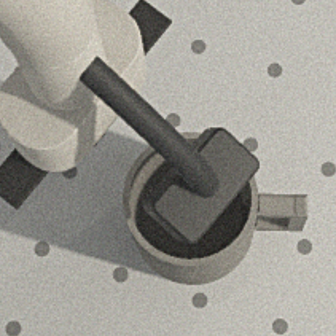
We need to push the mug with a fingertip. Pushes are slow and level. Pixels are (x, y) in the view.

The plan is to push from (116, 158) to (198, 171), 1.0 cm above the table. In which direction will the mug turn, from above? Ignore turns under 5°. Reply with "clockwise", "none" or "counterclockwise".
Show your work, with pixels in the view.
In the view, it goes mostly right.
The center of mass is at (203, 214). Projected to the push's height, it's at (203, 221).
The push's line passes above the center of mass.
Pushing right, above the center of mass, turns it clockwise.
Answer: clockwise
